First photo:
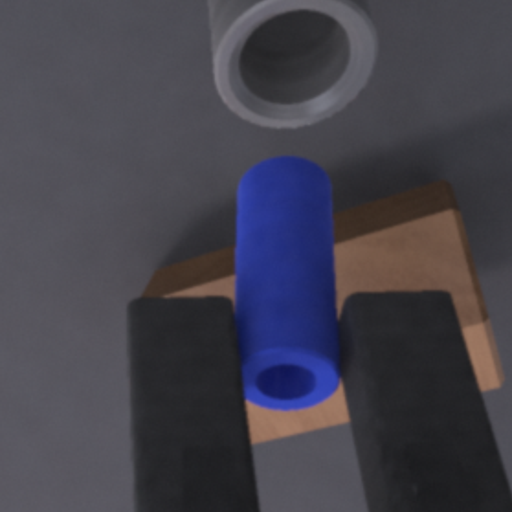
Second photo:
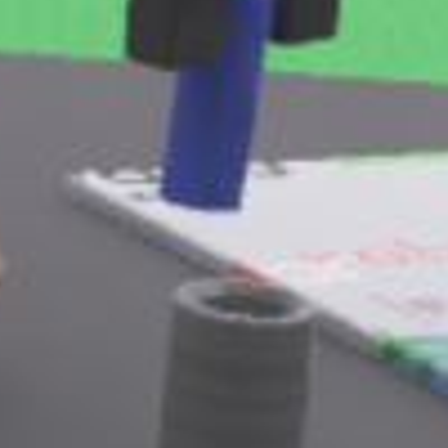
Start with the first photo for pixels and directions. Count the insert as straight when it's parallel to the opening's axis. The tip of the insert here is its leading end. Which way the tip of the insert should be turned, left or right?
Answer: It should be turned to the left.
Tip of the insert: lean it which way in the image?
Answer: Left
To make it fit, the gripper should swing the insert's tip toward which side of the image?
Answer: Left
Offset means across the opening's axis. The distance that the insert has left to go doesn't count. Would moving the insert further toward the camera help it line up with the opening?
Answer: Yes
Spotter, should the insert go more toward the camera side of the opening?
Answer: Yes
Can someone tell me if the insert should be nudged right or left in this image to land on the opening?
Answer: It should be nudged right.
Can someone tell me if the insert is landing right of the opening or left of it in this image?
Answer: It's landing left of it.
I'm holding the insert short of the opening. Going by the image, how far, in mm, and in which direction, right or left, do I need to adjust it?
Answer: 3.0 mm, right
